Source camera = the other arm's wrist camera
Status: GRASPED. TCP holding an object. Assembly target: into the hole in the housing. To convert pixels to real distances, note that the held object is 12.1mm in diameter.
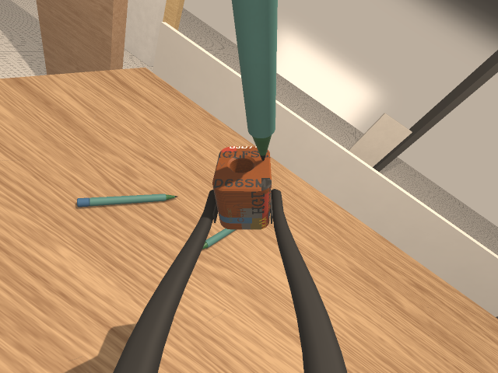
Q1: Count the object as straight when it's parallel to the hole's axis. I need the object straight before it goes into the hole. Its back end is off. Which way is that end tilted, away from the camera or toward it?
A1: Toward the camera.

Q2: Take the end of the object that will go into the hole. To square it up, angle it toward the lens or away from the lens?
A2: Toward the lens

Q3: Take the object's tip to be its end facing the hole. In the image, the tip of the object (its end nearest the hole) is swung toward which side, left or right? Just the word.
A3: right

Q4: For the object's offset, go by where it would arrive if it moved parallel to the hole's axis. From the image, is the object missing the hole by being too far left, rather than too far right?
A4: No

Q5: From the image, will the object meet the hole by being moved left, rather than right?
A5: Yes

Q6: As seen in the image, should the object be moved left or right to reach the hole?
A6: Left

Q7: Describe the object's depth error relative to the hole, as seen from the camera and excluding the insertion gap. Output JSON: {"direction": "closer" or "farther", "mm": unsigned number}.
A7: {"direction": "farther", "mm": 2}

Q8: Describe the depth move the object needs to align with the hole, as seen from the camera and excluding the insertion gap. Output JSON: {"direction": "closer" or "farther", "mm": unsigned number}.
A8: {"direction": "closer", "mm": 2}
